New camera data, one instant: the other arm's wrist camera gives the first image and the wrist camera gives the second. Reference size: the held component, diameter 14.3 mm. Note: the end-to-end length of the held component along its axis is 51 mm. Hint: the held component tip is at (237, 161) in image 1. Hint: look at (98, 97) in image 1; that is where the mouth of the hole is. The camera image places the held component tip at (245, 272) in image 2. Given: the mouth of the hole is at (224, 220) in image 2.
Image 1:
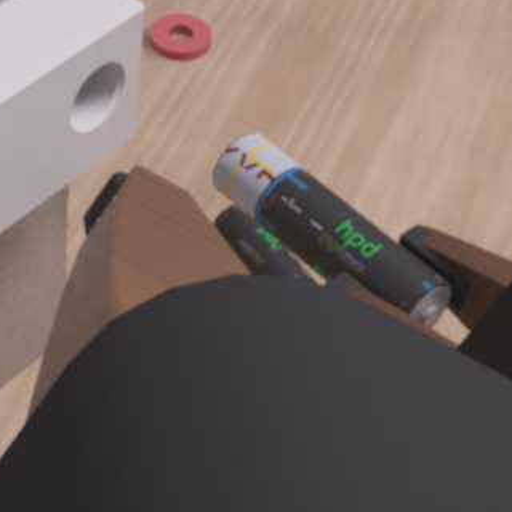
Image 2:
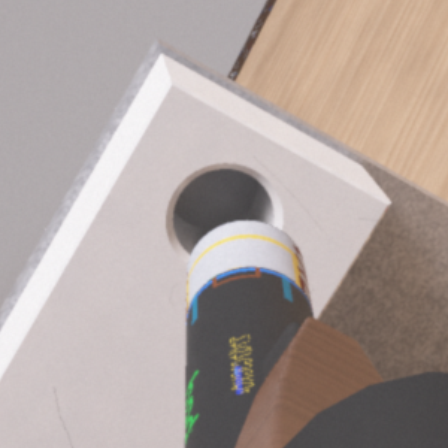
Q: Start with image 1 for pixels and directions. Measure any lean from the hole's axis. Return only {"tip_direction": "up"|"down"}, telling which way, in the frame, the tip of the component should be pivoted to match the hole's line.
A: {"tip_direction": "down"}
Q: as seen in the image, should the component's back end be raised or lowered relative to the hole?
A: it should be raised.
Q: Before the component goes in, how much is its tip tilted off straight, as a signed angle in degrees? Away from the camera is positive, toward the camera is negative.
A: +6°
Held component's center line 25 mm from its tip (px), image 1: (326, 233)
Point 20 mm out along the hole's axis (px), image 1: (167, 142)
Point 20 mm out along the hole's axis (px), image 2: (240, 264)
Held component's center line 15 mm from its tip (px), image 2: (251, 334)
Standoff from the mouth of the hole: 36 mm
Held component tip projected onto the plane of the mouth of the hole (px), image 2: (216, 192)
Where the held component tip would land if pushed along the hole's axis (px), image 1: (108, 79)
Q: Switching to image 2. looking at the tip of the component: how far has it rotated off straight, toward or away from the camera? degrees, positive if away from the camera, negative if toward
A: -5°
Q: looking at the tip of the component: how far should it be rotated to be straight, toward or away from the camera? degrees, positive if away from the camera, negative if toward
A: +5°
